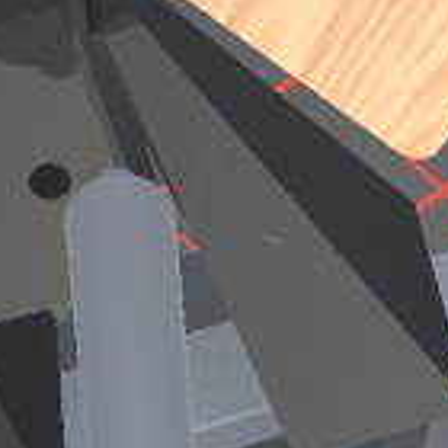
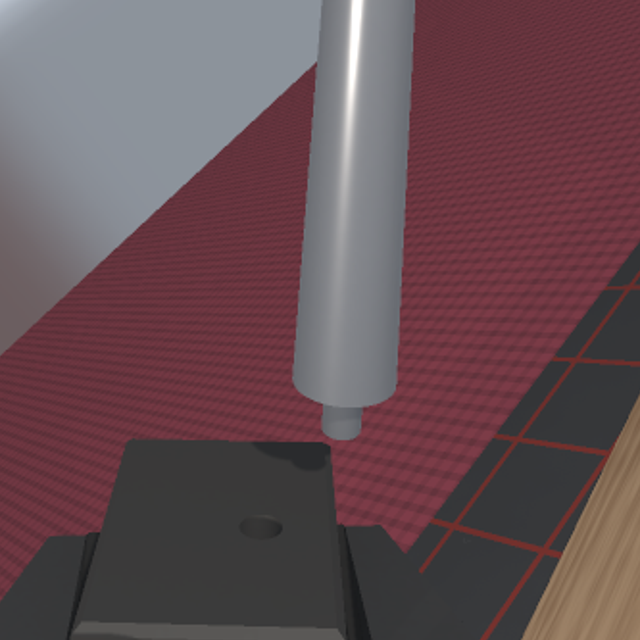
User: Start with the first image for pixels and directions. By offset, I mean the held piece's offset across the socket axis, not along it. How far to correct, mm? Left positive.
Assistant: 5.9 mm
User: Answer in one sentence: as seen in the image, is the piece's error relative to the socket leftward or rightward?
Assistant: Its error is rightward.
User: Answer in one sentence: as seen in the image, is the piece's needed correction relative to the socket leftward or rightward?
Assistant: Its needed correction is leftward.
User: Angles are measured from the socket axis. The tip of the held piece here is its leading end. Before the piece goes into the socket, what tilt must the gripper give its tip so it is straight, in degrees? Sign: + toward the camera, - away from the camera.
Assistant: -3°
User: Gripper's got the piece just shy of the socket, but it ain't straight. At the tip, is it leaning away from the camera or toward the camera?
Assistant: Toward
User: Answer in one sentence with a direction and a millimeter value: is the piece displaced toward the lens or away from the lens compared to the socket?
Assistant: It is displaced 5.3 mm toward the lens.
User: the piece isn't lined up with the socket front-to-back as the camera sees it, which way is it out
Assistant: forward, toward the camera
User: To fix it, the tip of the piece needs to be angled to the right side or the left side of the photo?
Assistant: It needs to be angled to the right side.
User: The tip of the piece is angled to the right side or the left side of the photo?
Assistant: It is angled to the left side.
